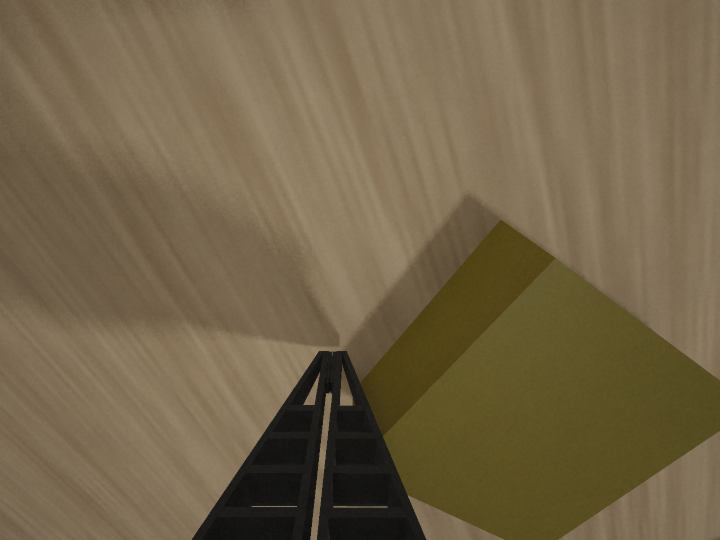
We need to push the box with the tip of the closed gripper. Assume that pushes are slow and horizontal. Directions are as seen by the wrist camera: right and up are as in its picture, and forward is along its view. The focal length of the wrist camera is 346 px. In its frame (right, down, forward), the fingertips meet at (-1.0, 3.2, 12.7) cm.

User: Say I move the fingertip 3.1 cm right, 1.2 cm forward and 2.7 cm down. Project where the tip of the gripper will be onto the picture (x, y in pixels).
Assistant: (413, 416)

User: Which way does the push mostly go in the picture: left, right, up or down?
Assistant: right

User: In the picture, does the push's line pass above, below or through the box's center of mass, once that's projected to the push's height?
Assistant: Below it

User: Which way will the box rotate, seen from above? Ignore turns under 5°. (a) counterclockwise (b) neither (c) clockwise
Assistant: a

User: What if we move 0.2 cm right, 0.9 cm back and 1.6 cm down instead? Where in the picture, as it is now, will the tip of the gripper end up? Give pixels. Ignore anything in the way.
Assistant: (336, 408)

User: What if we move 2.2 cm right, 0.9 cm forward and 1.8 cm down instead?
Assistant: (390, 398)

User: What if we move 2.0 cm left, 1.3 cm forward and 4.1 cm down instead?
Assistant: (287, 449)

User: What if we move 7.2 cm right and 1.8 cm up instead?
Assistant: (529, 307)

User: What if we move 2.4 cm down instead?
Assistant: (333, 421)

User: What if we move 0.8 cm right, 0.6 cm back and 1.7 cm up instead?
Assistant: (353, 313)
